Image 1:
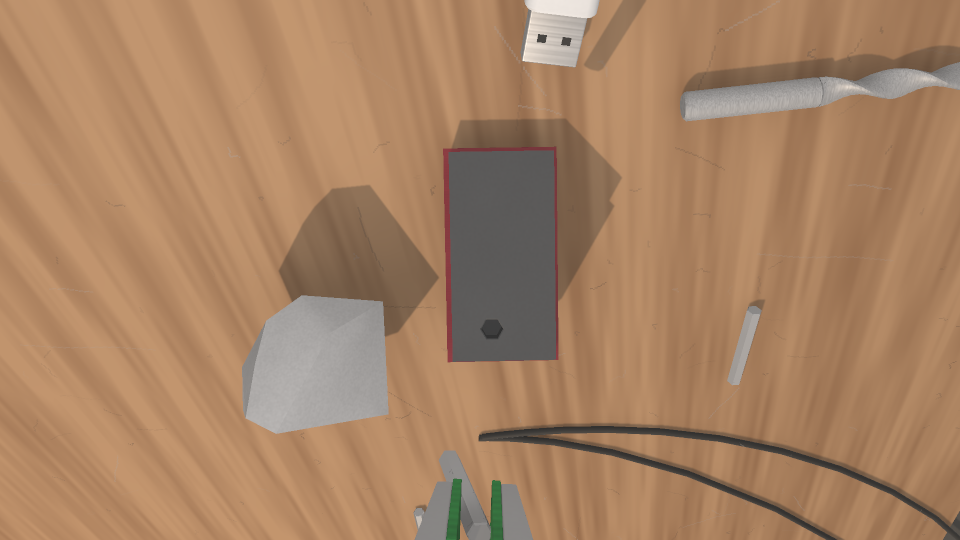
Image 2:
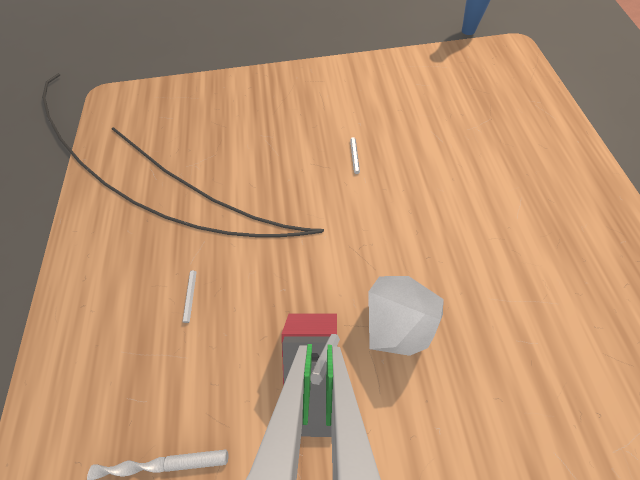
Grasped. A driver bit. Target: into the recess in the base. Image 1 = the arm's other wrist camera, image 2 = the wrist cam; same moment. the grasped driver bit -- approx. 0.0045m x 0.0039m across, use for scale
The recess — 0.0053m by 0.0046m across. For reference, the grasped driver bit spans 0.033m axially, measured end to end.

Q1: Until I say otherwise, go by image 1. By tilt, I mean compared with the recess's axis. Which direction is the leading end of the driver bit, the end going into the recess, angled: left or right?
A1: left

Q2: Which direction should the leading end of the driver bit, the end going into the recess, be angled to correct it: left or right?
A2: right

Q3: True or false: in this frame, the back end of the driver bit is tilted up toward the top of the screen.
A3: False

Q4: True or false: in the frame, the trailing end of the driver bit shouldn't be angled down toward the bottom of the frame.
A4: True

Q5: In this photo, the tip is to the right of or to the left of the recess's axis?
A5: Left

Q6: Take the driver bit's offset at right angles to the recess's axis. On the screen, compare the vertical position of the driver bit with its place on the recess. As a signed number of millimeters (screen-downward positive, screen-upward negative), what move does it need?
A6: -23 mm
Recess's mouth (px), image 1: (492, 329)
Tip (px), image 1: (449, 459)
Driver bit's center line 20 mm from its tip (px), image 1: (465, 500)
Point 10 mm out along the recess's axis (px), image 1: (493, 335)
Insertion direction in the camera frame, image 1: [-0.02, -0.07, 1.00]
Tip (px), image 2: (334, 338)
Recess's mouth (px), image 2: (314, 357)
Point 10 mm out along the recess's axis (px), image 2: (313, 368)
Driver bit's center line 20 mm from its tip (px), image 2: (324, 360)
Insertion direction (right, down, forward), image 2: [0.04, -0.16, 0.99]
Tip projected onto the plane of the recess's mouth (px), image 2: (334, 313)
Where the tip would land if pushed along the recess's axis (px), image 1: (452, 421)
